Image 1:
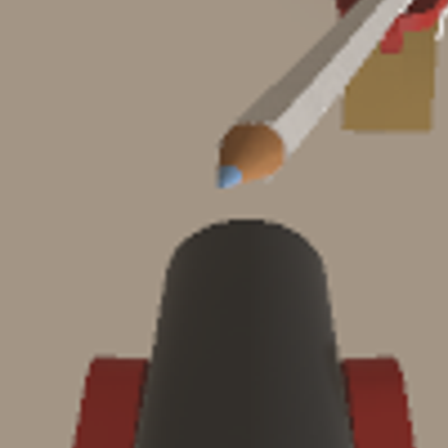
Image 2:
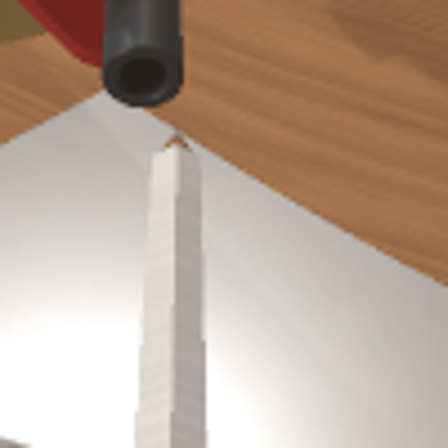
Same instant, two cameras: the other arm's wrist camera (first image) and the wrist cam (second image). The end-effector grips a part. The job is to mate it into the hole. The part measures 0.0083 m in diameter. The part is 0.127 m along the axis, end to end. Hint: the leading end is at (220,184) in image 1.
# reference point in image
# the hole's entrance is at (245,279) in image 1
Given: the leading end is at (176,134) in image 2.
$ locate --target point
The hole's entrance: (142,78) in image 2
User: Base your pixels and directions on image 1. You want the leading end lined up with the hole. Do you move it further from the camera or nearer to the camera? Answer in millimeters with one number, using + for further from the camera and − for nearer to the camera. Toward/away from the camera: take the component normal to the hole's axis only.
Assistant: 5.7
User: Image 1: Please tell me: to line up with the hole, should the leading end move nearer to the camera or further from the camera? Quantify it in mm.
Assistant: Further, 5.7 mm
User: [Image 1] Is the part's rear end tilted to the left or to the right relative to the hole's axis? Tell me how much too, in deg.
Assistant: Right, 15°
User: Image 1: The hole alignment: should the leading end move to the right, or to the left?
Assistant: Right
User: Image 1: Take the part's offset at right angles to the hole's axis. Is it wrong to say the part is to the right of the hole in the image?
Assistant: Yes
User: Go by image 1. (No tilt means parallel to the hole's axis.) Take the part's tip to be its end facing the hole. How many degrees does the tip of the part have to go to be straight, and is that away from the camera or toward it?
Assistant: 2°, away from the camera
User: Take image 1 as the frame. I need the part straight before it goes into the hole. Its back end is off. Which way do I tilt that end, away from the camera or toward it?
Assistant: Toward the camera.
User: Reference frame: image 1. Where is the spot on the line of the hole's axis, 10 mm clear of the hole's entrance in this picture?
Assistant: (246,238)
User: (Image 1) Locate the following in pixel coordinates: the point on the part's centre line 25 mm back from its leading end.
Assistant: (279,121)
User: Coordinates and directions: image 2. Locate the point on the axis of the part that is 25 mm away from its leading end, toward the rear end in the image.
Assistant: (175,204)
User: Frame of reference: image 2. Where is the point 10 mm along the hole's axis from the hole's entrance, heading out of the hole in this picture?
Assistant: (142,114)
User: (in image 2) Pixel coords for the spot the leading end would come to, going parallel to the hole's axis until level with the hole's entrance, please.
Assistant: (175,91)
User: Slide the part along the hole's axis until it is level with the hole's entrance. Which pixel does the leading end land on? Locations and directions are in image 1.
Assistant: (217,228)
